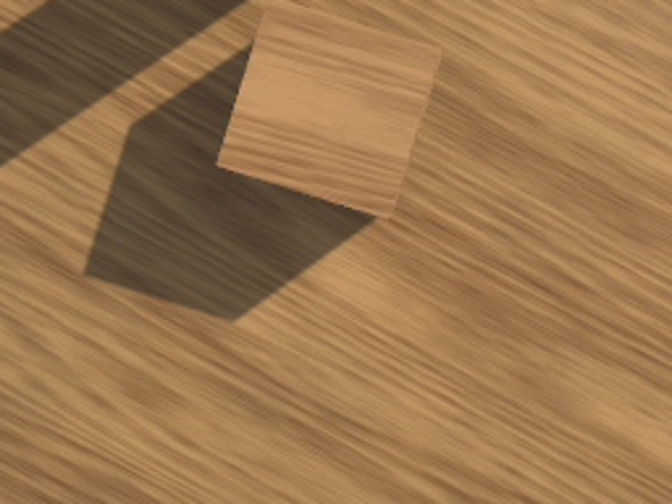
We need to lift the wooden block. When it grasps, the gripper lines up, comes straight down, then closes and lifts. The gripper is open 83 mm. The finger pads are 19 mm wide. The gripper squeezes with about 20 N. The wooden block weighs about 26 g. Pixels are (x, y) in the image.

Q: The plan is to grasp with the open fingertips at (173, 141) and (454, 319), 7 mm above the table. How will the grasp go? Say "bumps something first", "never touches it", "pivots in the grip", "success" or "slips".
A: slips
